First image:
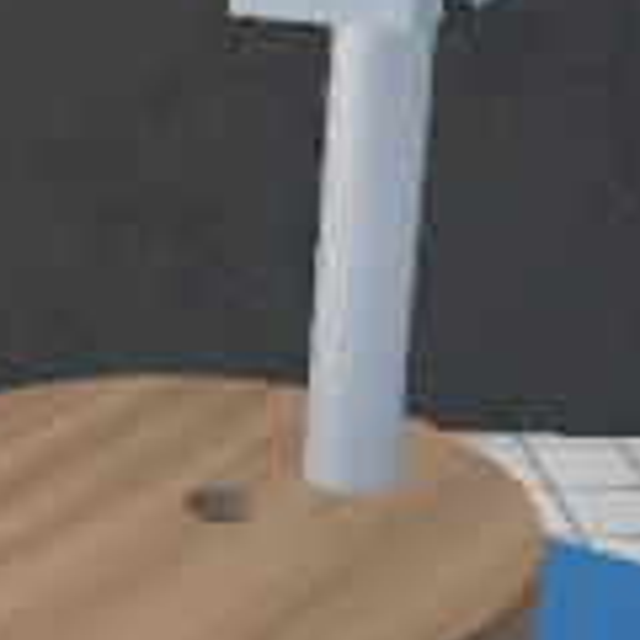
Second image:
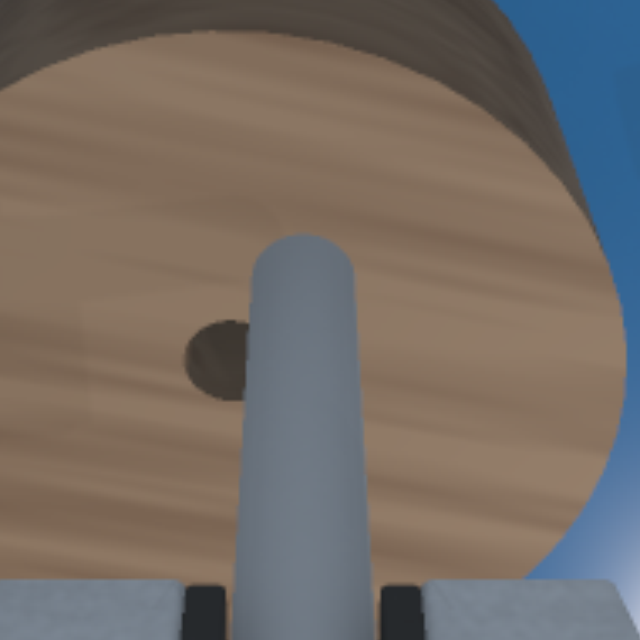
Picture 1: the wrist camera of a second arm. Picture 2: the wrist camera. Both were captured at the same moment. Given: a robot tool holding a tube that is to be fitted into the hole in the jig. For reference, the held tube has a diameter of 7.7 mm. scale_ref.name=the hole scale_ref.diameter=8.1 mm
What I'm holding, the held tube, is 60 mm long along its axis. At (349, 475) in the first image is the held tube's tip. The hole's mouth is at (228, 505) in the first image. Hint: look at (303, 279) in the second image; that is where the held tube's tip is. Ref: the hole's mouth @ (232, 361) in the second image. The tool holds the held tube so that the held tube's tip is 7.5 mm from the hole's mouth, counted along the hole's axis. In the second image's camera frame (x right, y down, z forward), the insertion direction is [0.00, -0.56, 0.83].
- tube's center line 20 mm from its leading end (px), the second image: (303, 440)
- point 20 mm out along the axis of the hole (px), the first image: (238, 293)
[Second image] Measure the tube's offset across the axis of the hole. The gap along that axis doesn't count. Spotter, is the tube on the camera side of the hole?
Yes
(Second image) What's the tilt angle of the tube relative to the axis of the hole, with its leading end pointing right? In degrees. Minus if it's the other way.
0
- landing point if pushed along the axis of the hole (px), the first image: (342, 556)
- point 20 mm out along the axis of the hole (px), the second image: (220, 515)
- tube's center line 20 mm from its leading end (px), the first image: (367, 244)
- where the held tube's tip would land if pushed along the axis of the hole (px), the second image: (303, 231)
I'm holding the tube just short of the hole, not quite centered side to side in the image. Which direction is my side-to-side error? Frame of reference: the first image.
Rightward.
